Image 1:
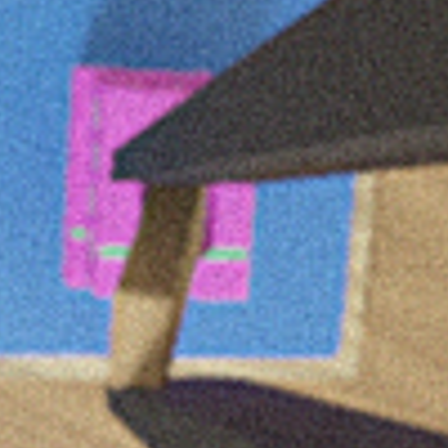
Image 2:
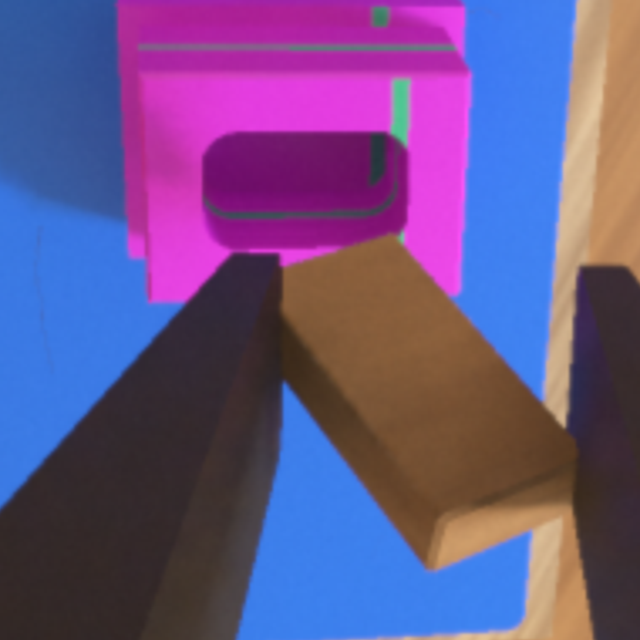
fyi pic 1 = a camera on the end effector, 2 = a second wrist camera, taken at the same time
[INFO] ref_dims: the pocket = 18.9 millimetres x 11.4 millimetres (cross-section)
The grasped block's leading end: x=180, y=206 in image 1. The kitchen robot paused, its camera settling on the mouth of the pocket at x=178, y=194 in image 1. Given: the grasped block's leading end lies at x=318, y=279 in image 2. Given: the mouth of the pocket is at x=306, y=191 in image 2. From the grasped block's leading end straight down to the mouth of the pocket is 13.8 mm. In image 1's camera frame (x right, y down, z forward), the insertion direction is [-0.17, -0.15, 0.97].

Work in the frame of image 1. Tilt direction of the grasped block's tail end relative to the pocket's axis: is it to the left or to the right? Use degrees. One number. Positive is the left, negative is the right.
19
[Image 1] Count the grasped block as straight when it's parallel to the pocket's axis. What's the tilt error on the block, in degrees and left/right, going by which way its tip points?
19° right
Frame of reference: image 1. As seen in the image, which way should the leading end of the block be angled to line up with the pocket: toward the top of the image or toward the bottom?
bottom
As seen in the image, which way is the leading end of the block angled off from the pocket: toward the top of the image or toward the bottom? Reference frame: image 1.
top
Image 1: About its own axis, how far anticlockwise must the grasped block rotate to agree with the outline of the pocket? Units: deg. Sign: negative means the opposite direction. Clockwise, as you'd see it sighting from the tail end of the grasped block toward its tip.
0
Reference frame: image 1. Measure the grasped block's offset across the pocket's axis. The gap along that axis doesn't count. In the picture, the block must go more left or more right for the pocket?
More right
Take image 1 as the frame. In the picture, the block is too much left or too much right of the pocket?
Too much left
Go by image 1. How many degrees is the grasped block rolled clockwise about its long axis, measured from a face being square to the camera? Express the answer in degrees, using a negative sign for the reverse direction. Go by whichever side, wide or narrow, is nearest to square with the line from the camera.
-9
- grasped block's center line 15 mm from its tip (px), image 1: x=160, y=273
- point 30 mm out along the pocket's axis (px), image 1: x=230, y=227
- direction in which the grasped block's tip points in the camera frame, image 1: [0.19, -0.55, 0.82]
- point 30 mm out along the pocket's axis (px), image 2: x=339, y=335
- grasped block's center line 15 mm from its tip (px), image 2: x=413, y=395
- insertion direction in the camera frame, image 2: [-0.16, -0.46, 0.87]
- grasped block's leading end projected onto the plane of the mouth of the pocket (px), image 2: x=305, y=218
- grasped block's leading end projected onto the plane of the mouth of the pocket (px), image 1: x=160, y=193
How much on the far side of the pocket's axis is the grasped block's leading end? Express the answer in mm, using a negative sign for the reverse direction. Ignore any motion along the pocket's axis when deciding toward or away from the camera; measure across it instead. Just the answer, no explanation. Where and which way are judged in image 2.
2.6
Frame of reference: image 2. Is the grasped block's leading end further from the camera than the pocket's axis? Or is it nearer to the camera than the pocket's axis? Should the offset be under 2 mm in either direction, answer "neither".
further
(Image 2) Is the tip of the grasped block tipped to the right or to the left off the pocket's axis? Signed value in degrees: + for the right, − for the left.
-21
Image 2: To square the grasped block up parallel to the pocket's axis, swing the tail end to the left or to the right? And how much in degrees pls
21° left
